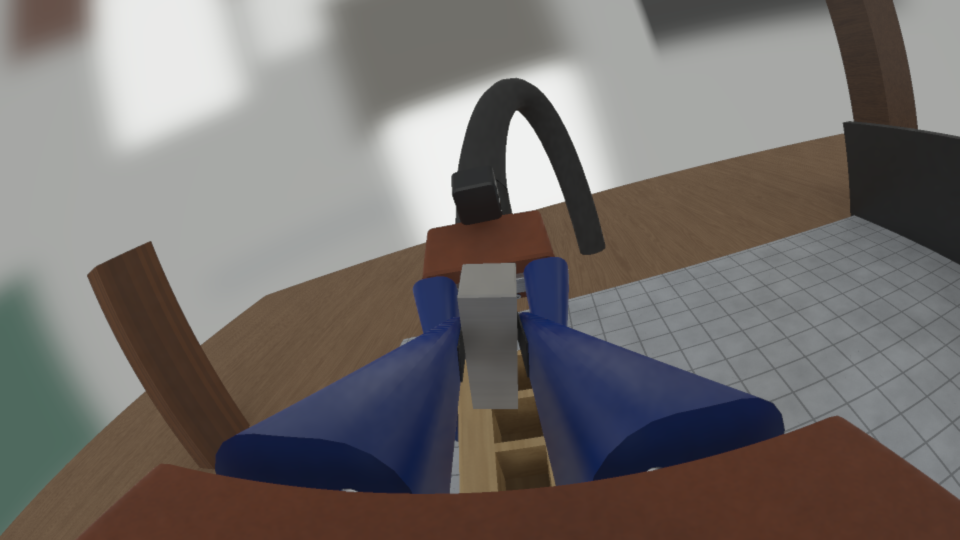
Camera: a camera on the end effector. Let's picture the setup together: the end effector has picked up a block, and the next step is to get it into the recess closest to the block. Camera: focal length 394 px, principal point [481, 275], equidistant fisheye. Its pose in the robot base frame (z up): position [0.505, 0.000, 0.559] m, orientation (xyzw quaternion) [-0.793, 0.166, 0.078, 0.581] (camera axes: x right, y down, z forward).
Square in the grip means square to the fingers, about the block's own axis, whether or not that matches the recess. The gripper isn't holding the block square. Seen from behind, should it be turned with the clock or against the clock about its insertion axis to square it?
It should be turned against the clock.
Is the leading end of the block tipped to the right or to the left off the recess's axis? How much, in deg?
7 deg left
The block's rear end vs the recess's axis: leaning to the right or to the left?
right
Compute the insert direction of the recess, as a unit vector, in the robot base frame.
[-0.06, 0.35, -0.93]
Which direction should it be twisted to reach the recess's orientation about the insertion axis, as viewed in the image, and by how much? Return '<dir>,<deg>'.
counterclockwise,5
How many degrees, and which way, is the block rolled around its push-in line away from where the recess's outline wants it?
5° clockwise.
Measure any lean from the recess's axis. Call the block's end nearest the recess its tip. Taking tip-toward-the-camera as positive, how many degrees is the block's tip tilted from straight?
2 degrees
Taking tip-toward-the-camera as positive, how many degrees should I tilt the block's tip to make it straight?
-2 degrees
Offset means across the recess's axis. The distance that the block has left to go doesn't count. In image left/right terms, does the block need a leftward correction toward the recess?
No
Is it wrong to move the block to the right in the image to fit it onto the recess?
No
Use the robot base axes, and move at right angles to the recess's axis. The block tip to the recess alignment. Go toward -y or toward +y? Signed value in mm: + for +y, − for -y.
-1.1
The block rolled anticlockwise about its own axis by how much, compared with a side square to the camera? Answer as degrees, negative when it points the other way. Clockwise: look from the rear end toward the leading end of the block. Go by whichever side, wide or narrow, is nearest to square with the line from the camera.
-5
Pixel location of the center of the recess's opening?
[516, 419]
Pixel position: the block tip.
[496, 392]
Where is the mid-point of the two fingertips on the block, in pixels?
[491, 327]
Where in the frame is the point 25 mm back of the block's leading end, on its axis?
[493, 353]
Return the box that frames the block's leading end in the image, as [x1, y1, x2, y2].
[474, 377, 516, 408]
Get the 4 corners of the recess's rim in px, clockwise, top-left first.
[491, 402], [537, 395], [544, 436], [494, 443]
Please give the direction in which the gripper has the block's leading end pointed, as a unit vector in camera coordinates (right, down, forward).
[0.07, 0.81, 0.58]
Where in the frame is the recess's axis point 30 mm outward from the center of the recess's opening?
[509, 384]
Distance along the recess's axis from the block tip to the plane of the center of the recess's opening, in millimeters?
25.7 mm
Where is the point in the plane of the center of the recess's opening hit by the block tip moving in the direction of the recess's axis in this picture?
[503, 421]
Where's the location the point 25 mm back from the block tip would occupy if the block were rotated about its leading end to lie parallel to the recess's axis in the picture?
[486, 357]
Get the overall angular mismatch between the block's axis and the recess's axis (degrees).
7
